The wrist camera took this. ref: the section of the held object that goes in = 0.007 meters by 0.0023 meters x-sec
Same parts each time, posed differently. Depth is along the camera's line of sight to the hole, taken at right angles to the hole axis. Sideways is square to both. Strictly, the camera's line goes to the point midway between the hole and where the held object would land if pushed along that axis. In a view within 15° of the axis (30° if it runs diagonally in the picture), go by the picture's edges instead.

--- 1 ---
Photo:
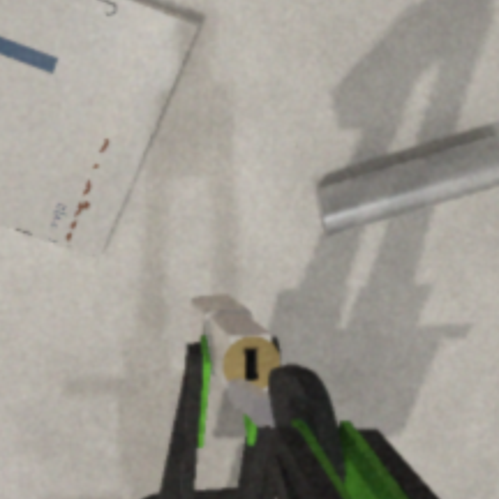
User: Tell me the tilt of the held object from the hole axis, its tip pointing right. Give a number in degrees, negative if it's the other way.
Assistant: -7.1
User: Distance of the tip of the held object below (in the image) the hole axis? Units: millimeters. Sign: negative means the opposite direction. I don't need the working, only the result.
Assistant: 3.1
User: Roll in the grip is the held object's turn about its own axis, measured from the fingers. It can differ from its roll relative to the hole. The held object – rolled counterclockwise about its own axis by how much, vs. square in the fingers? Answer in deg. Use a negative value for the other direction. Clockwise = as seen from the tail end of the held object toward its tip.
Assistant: 15.6
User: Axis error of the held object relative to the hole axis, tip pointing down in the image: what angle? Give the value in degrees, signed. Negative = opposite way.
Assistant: 2.6
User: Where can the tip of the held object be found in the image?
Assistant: [233, 392]
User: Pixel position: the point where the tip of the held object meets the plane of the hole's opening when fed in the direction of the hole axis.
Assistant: [221, 377]

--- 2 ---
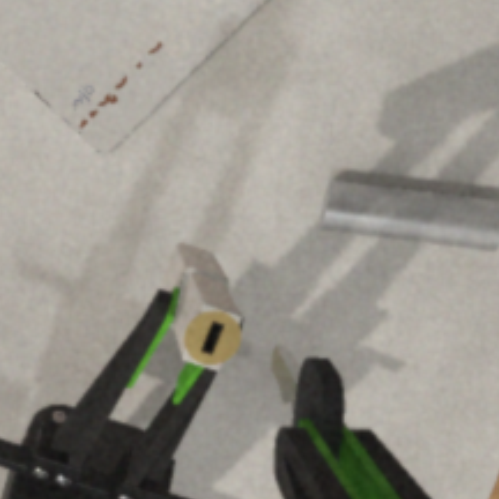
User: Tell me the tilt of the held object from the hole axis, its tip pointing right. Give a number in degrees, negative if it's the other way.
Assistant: 1.2
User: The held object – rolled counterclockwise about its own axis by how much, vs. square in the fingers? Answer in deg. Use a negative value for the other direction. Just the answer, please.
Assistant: 0.0
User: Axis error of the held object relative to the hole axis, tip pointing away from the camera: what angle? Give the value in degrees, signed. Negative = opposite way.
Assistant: 1.4
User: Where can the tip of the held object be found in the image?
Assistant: [277, 357]
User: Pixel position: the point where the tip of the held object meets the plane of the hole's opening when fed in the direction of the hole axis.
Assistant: [261, 332]

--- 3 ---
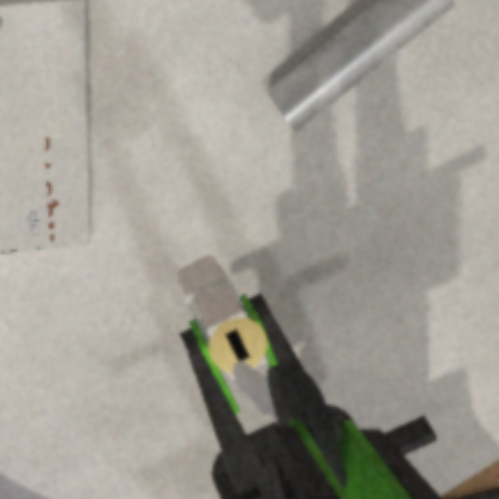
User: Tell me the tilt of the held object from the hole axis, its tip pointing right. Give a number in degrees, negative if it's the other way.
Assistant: -7.2
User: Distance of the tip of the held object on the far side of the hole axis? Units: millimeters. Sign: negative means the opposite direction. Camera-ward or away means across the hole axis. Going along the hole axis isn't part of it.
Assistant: 0.1
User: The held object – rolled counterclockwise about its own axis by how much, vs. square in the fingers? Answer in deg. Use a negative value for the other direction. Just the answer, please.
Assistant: 20.2
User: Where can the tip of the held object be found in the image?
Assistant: [239, 374]
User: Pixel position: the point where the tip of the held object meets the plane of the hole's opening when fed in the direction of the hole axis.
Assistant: [227, 351]

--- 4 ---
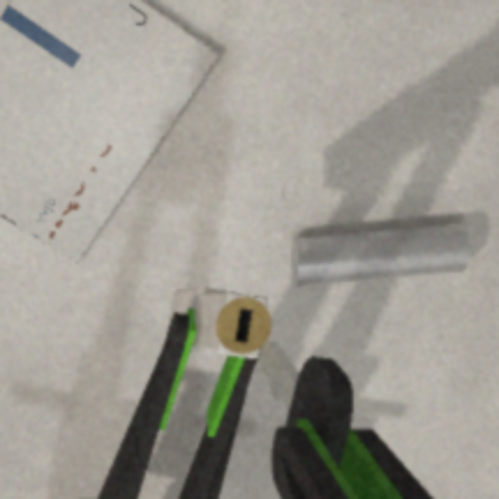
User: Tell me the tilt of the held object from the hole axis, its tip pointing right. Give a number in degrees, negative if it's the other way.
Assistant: 3.2
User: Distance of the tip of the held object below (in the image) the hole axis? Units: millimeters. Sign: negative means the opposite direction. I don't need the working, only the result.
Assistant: 5.1
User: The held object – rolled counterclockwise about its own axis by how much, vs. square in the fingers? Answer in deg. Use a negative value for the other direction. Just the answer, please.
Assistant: -6.7
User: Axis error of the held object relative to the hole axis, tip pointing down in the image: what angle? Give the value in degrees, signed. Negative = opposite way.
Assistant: -14.2
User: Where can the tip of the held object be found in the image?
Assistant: [265, 353]
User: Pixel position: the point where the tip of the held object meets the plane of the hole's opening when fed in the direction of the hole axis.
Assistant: [241, 348]

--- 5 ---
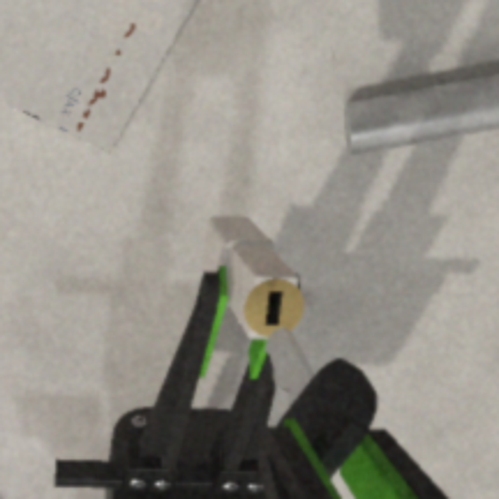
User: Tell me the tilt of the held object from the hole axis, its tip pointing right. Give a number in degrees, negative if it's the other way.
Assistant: 1.2
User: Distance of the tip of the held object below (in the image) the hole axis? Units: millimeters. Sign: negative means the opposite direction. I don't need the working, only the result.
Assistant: 3.0
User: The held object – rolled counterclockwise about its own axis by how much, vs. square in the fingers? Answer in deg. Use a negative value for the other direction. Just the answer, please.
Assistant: -28.4
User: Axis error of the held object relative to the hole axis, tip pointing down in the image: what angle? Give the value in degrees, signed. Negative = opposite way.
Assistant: -4.3
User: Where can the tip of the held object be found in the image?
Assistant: [274, 337]
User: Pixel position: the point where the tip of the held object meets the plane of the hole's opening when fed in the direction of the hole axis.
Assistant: [263, 321]

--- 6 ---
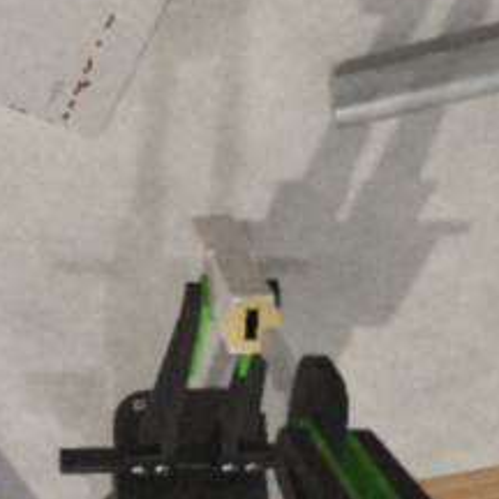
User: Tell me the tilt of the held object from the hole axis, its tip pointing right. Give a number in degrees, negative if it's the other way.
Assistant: 0.0
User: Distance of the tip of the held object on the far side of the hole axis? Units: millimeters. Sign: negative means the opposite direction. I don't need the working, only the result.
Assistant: -3.6
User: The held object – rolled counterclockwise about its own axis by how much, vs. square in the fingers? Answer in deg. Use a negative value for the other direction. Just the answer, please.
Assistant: -1.7
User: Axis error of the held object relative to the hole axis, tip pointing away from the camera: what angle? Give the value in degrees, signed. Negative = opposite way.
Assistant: 0.0
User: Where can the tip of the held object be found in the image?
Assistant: [265, 338]
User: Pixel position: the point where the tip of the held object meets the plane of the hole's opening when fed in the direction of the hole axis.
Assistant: [250, 308]

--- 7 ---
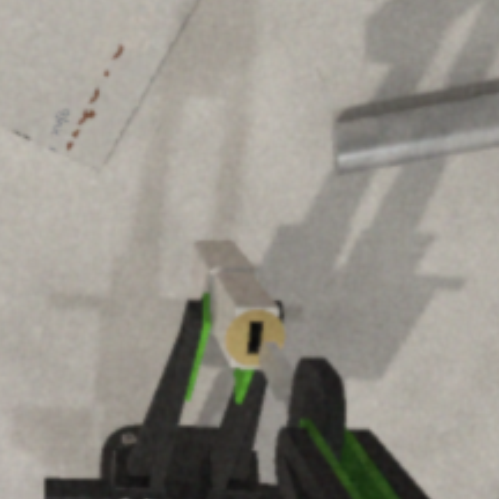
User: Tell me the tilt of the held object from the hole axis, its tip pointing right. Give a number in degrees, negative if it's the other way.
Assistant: 0.0
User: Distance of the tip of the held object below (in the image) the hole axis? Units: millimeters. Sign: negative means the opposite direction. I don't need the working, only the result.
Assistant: 0.0
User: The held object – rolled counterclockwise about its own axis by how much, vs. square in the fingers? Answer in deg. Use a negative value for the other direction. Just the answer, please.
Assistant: 0.0
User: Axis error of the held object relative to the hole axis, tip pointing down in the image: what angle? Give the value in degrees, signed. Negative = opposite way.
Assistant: 0.0
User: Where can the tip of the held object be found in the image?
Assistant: [264, 353]
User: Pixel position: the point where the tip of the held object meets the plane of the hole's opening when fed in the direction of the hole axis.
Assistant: [255, 338]

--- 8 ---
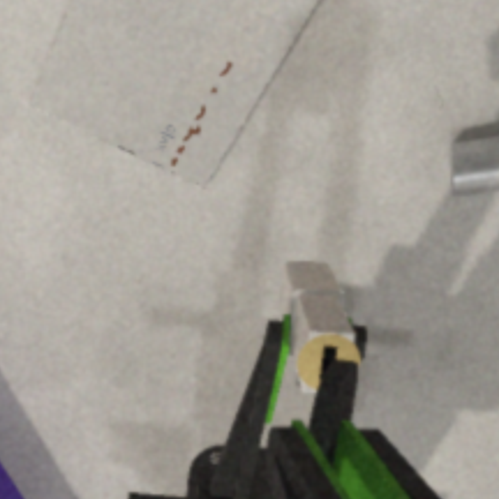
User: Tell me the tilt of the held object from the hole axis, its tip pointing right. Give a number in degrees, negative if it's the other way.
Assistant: 14.6
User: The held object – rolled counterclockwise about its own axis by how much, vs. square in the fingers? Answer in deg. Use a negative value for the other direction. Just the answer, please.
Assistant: -0.4
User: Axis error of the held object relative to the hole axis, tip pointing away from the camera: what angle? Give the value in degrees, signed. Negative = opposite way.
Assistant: 9.3
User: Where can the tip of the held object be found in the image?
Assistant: [372, 367]
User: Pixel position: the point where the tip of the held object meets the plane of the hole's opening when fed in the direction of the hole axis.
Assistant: [366, 355]
